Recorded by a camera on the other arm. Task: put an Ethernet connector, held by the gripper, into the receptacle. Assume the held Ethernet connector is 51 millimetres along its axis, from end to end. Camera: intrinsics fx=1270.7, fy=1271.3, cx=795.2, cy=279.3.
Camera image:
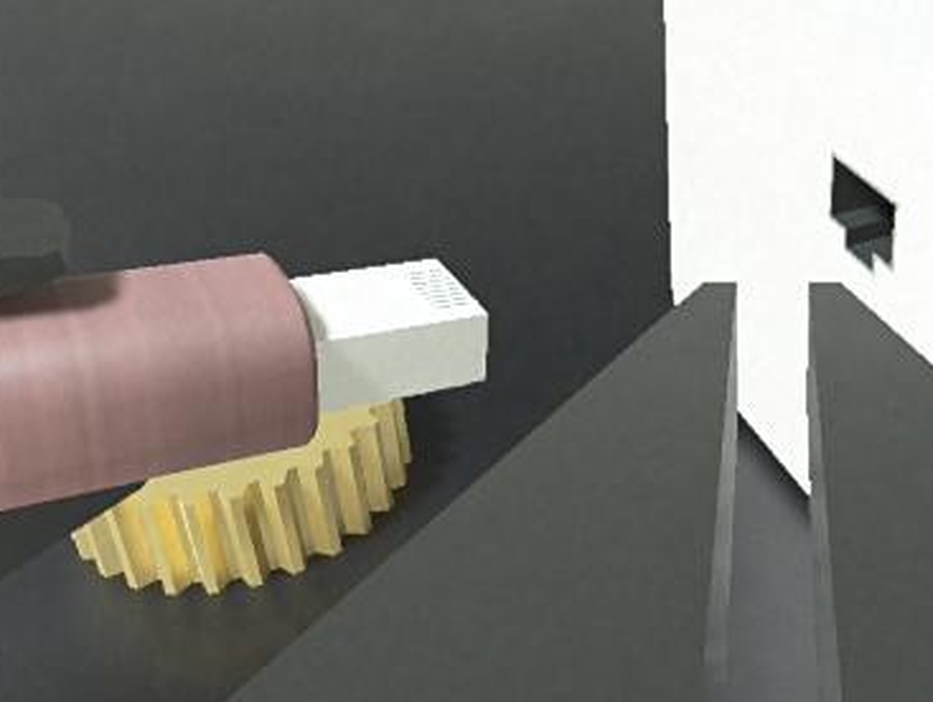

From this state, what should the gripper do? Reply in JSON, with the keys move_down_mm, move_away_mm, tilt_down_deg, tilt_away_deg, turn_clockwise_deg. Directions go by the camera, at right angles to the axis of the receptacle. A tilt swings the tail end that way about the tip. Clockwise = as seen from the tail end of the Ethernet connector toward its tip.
{"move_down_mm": -0.8, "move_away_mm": -1.4, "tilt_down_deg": 4, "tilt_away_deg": 10, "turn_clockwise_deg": 3}
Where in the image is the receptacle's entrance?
(862, 210)
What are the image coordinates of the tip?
(461, 317)
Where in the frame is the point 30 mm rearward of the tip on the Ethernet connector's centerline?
(88, 380)
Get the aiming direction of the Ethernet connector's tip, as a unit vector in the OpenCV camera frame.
[0.81, -0.14, 0.57]
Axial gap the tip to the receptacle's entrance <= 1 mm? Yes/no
No
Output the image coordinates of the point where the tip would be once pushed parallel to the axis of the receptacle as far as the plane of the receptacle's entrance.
(857, 219)
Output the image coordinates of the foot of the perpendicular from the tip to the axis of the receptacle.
(462, 308)
